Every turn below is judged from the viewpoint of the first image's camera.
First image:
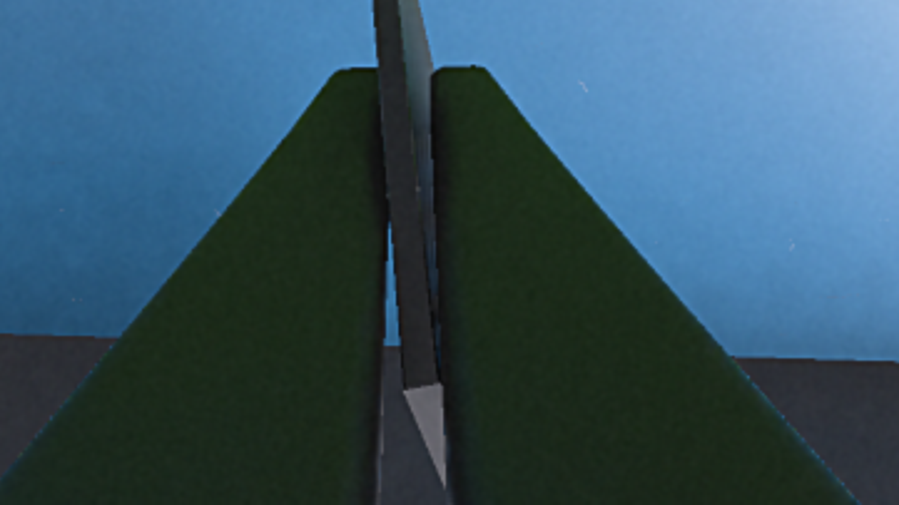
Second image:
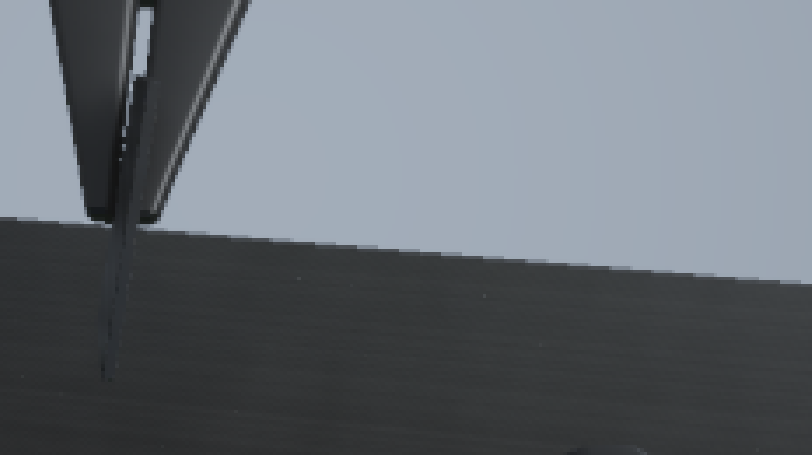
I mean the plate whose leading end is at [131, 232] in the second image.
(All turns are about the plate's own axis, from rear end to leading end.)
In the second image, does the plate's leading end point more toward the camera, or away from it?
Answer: Toward

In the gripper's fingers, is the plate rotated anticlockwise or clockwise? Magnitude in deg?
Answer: Anticlockwise, 5°

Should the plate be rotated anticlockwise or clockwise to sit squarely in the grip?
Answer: Clockwise
